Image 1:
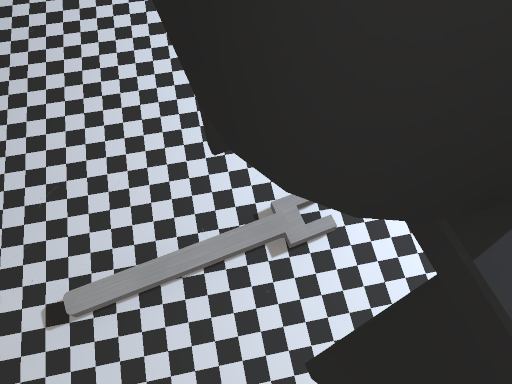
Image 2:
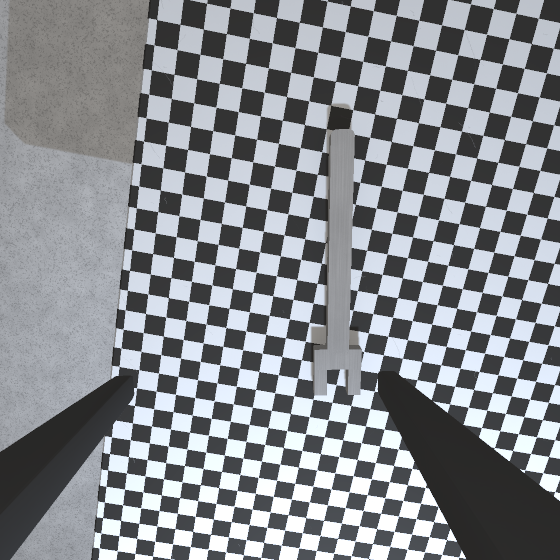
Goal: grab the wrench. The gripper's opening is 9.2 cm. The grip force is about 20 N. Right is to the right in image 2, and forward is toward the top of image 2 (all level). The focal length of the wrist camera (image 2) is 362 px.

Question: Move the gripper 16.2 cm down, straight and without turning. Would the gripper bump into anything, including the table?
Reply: Yes

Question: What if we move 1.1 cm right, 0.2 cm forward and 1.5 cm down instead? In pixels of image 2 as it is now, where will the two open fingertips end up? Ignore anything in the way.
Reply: (173, 363) and (394, 359)

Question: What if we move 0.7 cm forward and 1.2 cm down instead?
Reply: (144, 355) and (370, 351)

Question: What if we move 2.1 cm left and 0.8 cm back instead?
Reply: (79, 404) and (321, 400)

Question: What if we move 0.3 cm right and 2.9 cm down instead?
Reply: (164, 355) and (366, 351)
